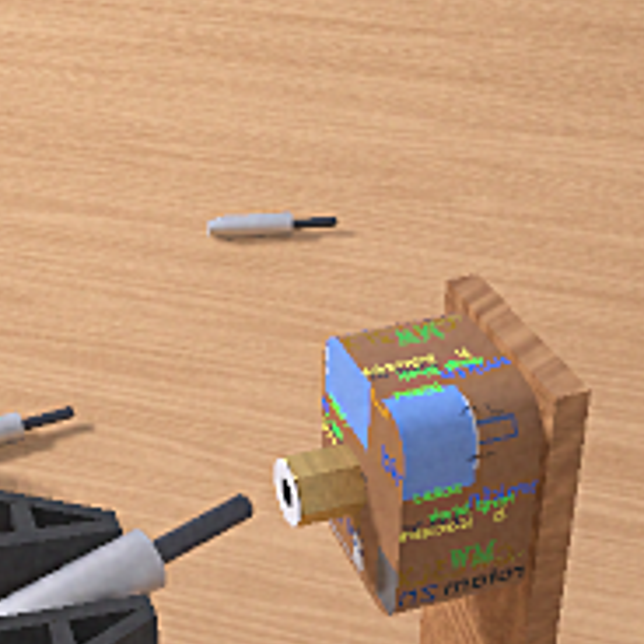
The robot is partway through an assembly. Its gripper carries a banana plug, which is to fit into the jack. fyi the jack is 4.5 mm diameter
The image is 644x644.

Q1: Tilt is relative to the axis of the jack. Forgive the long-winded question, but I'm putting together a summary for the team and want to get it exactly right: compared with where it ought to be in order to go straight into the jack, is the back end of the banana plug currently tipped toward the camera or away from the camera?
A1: Toward
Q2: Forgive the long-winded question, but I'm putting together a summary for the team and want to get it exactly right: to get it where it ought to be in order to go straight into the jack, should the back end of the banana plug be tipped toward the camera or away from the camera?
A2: Away
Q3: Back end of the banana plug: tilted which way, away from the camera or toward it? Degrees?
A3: Toward the camera, 9°
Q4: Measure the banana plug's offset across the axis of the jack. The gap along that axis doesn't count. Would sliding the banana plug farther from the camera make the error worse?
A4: Yes
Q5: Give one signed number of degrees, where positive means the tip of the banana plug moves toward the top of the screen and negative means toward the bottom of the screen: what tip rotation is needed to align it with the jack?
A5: -14
